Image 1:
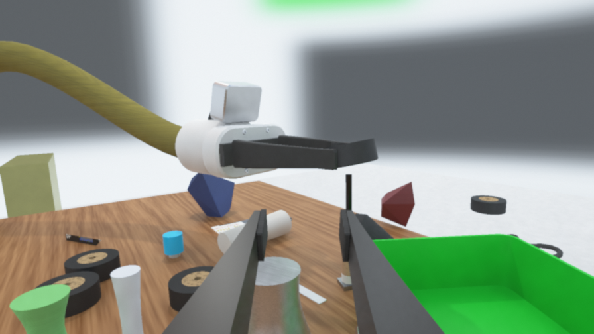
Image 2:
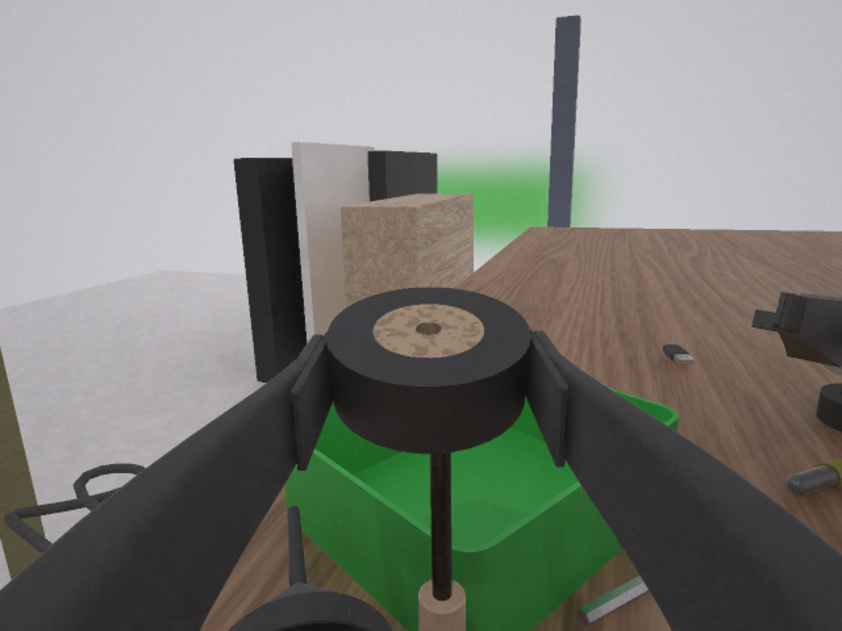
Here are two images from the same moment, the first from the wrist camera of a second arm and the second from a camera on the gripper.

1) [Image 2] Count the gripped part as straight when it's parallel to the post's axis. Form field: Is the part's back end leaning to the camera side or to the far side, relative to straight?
The back end leans 12.0° to the camera side.
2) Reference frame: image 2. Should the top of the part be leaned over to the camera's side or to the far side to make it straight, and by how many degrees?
To the far side, 12.0 degrees.
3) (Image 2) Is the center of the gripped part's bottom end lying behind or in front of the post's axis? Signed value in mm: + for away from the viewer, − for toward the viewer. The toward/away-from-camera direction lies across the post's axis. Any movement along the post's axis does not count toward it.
0
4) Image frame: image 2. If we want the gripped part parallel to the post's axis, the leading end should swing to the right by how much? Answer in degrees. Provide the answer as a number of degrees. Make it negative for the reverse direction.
+0.6
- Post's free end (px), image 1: [348, 174]
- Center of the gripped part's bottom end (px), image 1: [350, 164]
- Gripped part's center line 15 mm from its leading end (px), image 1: [347, 147]
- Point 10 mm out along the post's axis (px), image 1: [348, 162]
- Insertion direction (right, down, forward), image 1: [0.03, 0.99, 0.16]
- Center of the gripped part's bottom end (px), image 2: [428, 391]
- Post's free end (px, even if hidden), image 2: [439, 422]
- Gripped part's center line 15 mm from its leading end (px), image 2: [428, 339]
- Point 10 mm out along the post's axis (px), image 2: [439, 385]
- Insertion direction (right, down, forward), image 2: [0.02, 0.96, 0.27]
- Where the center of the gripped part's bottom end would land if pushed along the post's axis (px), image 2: [429, 422]
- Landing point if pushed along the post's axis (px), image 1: [350, 173]
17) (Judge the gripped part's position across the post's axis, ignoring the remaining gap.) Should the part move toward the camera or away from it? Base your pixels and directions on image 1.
toward
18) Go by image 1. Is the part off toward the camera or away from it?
away
